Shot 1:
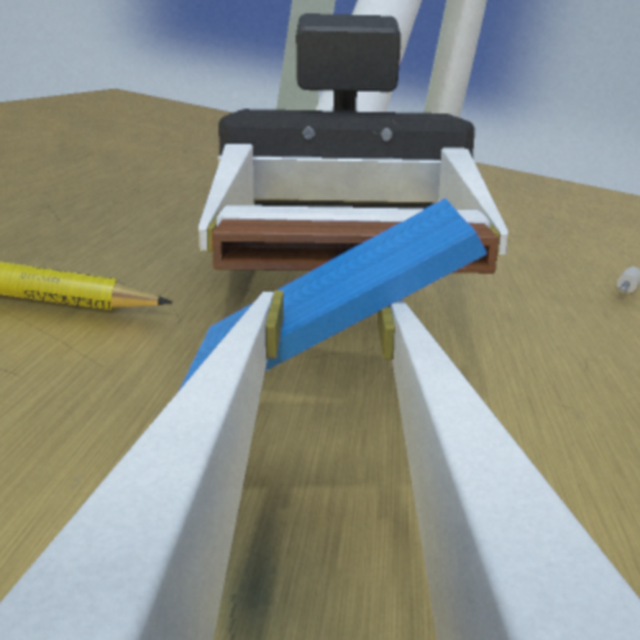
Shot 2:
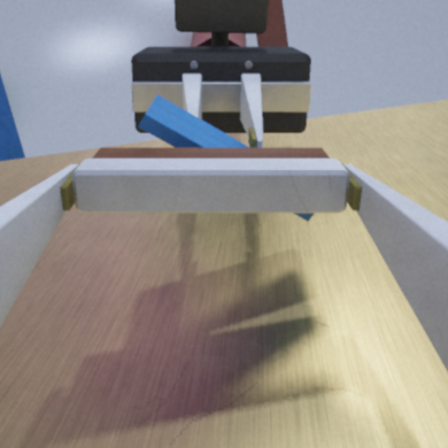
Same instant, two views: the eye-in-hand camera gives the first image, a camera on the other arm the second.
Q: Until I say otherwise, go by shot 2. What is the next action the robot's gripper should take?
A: Turn the held plate 31° clockwise, as seen from its rear end. Move the held plate 6.4 mm left and 4.7 mm toward the camera. Then guide it straight in.
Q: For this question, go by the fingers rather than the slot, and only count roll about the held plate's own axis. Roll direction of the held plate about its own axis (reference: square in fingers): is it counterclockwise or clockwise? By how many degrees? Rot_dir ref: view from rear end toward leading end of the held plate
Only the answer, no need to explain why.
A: counterclockwise, 31°
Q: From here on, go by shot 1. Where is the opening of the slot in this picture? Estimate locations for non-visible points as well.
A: (355,253)
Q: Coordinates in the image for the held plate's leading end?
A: (329,272)
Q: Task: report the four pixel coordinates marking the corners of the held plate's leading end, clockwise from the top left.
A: (210,326), (445,197), (454,215), (220,342)
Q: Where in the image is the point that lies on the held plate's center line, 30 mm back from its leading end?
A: (328,313)
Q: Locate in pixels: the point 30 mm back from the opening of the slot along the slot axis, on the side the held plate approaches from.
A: (360,290)
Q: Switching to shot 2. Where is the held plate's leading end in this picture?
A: (230,170)
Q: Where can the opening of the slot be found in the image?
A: (211,161)
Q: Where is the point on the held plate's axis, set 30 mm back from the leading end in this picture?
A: (227,145)
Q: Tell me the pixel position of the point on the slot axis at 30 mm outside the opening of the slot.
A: (211,137)
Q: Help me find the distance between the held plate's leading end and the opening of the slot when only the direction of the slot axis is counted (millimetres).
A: 3.0 mm
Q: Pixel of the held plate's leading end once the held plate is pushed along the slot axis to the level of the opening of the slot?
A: (230,173)
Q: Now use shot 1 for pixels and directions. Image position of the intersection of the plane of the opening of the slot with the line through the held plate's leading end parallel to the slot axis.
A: (329,268)
